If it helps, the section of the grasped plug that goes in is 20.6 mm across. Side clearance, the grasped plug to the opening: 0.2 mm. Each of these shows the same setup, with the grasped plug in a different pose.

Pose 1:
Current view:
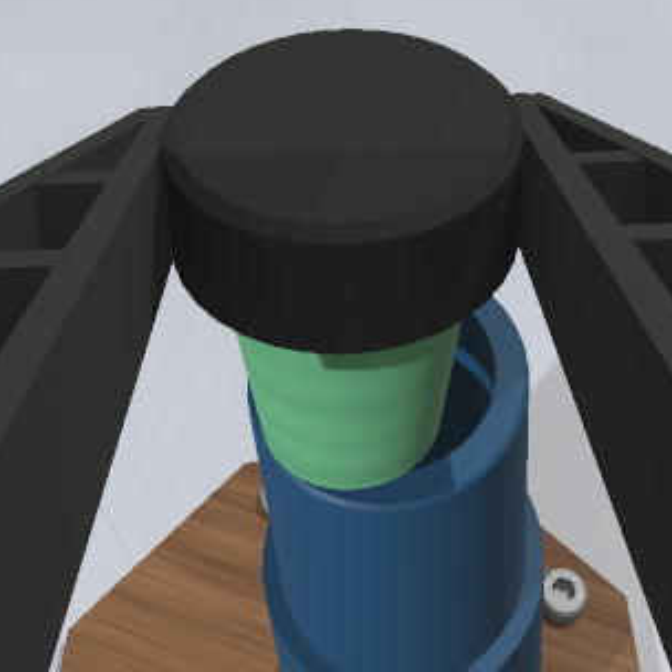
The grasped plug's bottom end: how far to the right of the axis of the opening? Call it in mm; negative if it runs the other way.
-3.8

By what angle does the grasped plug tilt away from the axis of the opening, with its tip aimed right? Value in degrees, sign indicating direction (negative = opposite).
-3

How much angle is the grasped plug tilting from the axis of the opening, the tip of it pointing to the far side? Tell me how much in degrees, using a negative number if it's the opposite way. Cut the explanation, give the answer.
-9
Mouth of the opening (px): (387, 369)
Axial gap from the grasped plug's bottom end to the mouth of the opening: 3.2 mm

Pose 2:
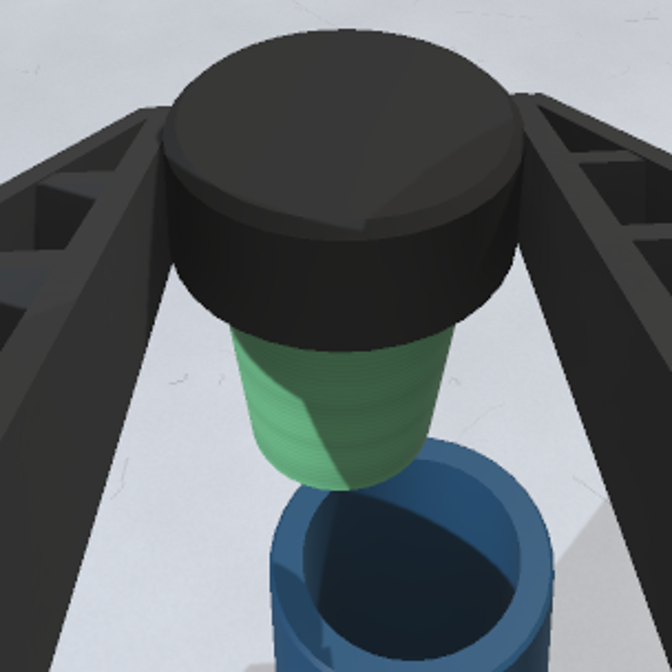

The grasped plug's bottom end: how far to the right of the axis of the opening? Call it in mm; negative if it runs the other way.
-6.3

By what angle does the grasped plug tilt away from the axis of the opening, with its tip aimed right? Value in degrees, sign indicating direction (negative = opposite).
-2

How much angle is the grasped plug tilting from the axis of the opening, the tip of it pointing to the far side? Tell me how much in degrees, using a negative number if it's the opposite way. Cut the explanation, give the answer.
-1
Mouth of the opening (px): (411, 551)
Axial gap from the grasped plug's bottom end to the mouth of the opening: 17.6 mm

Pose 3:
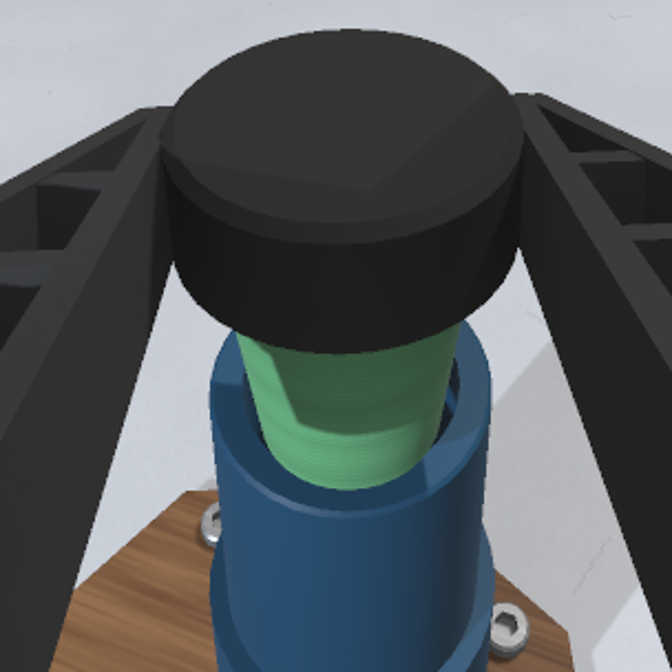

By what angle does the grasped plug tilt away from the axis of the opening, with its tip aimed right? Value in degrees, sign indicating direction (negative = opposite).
1

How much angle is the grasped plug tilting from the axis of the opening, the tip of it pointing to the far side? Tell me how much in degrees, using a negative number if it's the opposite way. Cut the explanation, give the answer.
-7
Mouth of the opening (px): (351, 378)
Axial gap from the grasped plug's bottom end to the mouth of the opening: 3.5 mm

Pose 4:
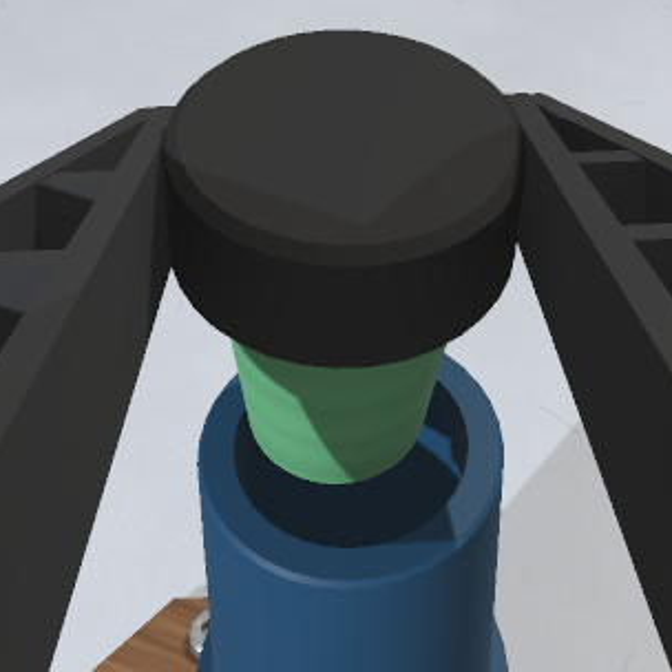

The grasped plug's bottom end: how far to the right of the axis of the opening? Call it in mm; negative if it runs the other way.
-1.3

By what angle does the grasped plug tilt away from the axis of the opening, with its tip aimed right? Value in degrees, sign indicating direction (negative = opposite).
-2

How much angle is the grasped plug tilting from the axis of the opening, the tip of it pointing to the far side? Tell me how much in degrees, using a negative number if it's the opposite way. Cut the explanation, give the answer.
3
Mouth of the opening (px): (351, 439)
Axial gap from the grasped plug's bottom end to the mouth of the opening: 0.8 mm
